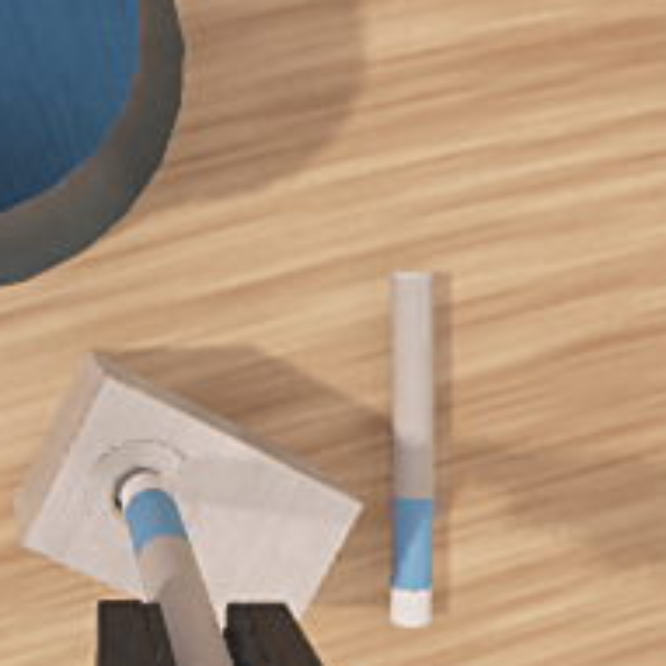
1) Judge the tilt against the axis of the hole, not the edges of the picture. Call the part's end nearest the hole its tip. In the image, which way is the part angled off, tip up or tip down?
Tip up
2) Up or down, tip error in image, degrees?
Up 8°
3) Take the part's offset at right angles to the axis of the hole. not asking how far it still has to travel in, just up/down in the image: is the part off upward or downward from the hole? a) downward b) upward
b
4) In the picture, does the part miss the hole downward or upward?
It misses upward in the picture.
